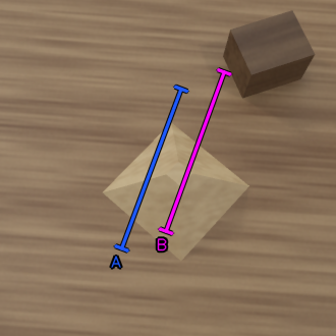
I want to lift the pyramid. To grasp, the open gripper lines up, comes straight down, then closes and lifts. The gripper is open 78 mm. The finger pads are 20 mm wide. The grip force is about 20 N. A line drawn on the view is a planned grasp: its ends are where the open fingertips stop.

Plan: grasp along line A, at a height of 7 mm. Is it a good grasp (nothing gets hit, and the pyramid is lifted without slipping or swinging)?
No
